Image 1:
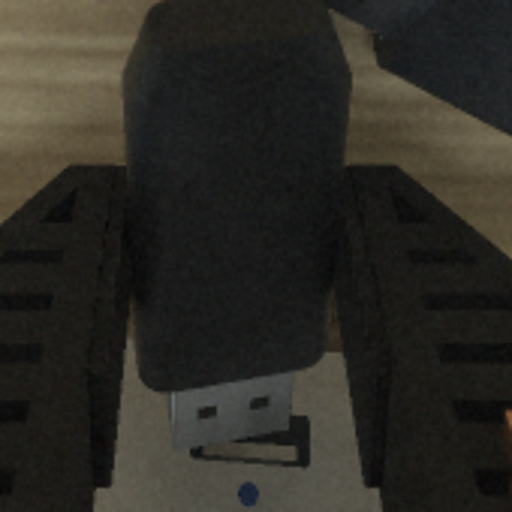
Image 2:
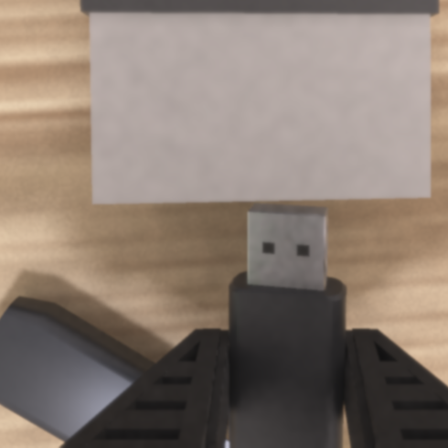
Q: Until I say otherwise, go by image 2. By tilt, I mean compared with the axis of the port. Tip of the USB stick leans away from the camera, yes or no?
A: No

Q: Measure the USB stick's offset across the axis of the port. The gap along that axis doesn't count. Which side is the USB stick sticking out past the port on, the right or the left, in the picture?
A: right
